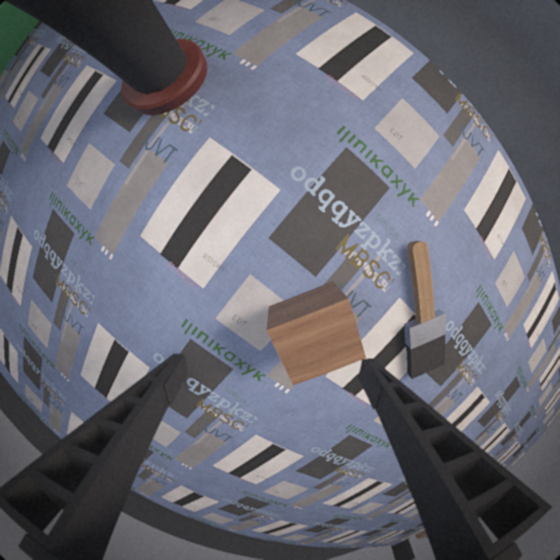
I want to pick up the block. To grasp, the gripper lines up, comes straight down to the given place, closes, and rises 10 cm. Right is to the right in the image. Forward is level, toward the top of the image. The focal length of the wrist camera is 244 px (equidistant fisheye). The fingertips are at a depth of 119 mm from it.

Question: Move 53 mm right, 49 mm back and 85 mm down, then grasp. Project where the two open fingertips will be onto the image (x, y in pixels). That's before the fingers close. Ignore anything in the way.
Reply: (283, 360) and (378, 357)

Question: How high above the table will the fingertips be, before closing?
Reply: 24 mm

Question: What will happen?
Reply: It slips out as the fingers close.

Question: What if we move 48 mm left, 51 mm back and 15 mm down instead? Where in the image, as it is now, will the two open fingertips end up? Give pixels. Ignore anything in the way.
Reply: (146, 404) and (271, 418)

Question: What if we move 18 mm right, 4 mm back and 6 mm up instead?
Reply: (217, 379) and (392, 377)

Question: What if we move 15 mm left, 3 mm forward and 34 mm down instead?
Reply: (181, 331) and (321, 336)

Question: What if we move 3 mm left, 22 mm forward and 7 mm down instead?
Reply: (180, 322) and (355, 327)

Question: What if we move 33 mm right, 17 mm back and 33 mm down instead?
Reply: (253, 360) and (385, 358)

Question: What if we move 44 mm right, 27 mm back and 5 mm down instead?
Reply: (270, 400) and (411, 390)

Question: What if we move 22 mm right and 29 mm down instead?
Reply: (234, 341) and (377, 341)

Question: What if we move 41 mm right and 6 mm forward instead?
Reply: (262, 357) and (425, 351)
